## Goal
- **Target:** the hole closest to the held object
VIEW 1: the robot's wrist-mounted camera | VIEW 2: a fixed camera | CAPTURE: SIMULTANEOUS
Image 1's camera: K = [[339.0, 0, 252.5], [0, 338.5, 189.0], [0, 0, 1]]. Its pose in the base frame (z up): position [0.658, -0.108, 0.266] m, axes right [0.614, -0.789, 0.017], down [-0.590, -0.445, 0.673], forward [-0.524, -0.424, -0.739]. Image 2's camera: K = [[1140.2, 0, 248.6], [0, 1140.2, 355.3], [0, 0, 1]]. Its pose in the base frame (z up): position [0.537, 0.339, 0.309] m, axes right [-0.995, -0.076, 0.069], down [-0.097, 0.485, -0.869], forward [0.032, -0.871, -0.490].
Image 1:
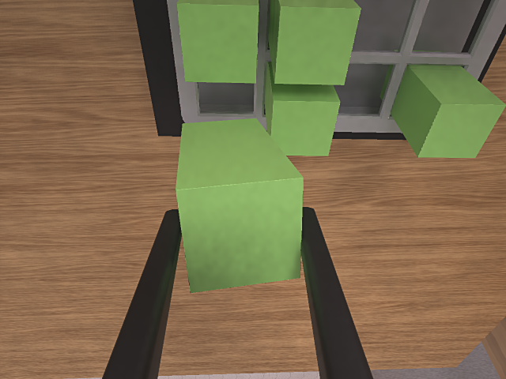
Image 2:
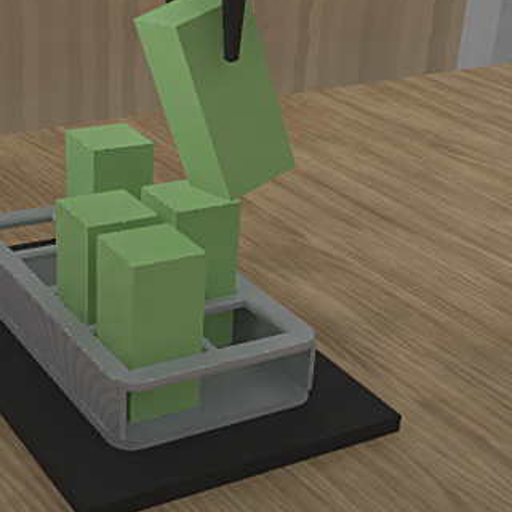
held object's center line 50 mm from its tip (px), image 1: [232, 195]
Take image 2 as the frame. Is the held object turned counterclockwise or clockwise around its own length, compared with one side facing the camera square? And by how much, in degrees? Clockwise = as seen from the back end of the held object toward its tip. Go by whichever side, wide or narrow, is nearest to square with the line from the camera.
counterclockwise, 27 degrees
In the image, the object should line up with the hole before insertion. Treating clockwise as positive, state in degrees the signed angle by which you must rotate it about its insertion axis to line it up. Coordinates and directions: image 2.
+2°
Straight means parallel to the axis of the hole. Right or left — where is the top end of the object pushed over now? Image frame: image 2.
It is pushed over to the left.
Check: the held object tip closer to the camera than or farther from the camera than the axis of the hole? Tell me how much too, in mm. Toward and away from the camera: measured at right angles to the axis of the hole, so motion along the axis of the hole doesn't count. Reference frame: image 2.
farther, 1.2 mm
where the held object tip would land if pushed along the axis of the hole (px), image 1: [227, 90]
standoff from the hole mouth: 75.6 mm
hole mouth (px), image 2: [232, 321]
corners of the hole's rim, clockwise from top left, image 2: [179, 312], [245, 298], [287, 330], [218, 347]
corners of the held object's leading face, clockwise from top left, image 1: [182, 123], [256, 118], [258, 184], [190, 191]
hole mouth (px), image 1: [226, 89]
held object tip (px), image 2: [241, 176]
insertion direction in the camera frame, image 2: [-0.07, 0.87, 0.49]
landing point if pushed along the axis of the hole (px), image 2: [232, 320]
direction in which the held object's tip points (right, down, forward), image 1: [-0.16, -0.40, 0.90]
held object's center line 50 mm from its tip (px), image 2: [210, 75]
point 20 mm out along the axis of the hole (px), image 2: [235, 285]
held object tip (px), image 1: [222, 155]
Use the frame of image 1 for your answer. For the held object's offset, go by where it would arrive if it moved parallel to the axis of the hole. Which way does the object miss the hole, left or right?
right
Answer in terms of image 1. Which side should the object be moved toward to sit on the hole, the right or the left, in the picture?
left
